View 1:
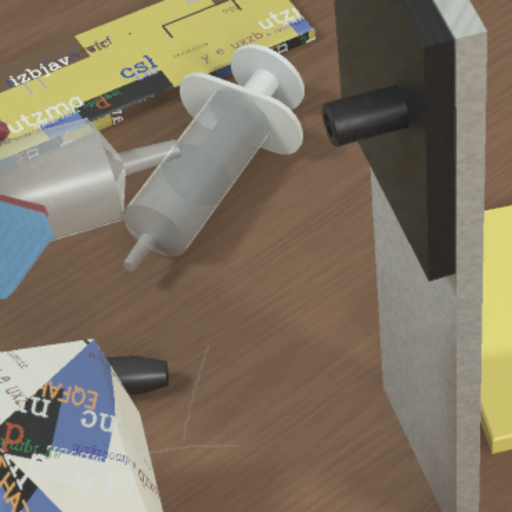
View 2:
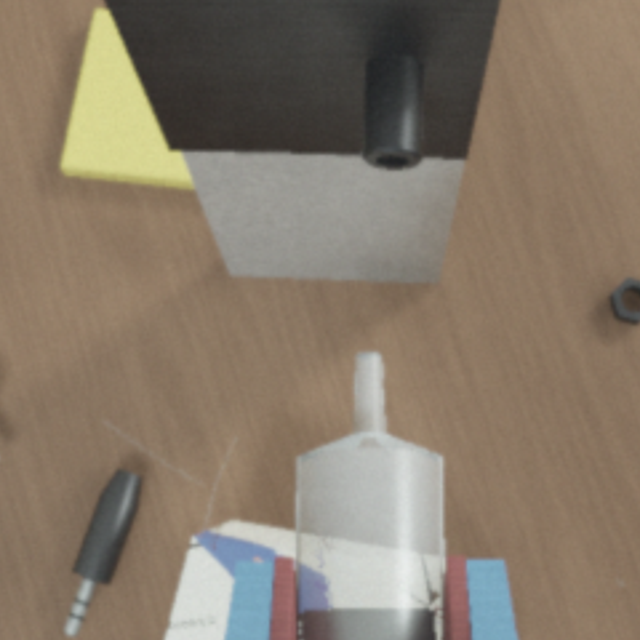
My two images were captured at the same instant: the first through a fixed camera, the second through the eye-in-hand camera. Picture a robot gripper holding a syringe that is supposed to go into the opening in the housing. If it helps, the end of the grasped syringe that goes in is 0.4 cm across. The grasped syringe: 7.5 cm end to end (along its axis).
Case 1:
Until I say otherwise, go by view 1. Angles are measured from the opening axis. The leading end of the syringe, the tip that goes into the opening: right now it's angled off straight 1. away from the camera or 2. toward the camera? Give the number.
1

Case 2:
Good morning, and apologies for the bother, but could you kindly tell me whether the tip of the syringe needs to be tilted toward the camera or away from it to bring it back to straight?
Toward

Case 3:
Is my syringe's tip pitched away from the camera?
Yes.

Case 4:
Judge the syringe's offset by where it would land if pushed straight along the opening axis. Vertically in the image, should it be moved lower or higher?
Lower

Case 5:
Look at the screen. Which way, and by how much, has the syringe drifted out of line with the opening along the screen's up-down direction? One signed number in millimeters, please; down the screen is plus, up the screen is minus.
-2.7 mm

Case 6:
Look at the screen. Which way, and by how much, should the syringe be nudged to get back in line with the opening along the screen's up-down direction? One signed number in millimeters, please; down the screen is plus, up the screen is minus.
+2.7 mm
